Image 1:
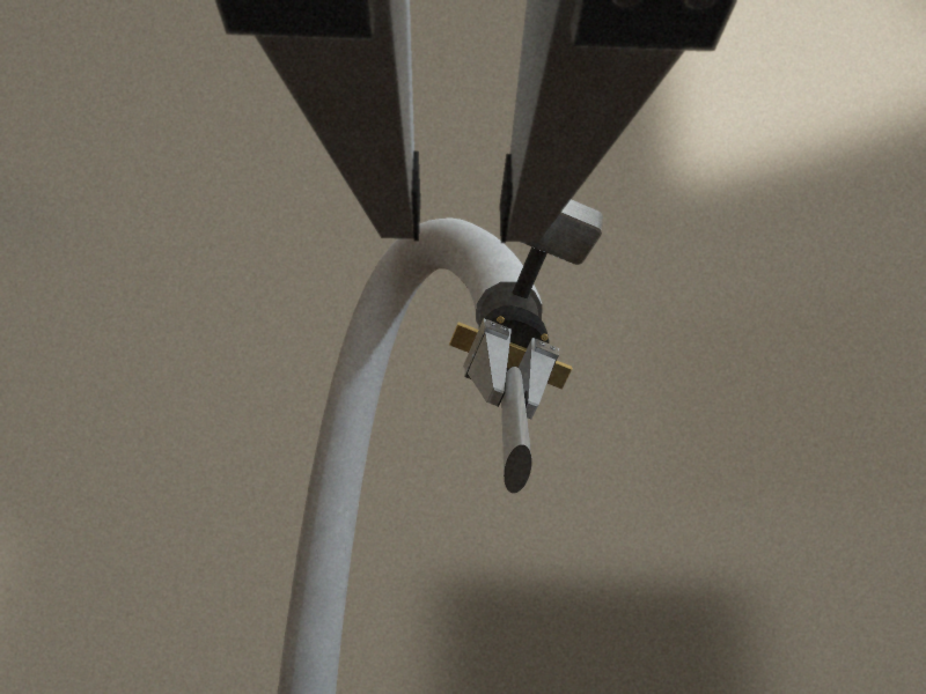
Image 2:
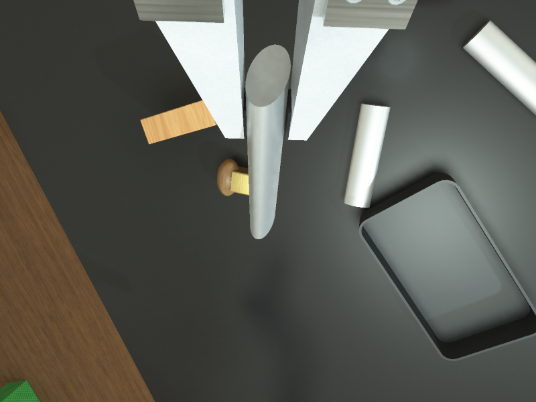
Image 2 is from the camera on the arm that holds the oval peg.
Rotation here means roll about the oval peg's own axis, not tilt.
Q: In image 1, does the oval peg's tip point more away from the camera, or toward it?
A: Toward
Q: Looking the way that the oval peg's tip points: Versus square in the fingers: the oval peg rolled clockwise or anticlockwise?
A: Clockwise
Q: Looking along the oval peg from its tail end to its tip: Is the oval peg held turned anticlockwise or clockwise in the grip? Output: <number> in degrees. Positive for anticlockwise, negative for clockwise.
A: -12.6
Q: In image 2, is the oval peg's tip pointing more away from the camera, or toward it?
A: Away
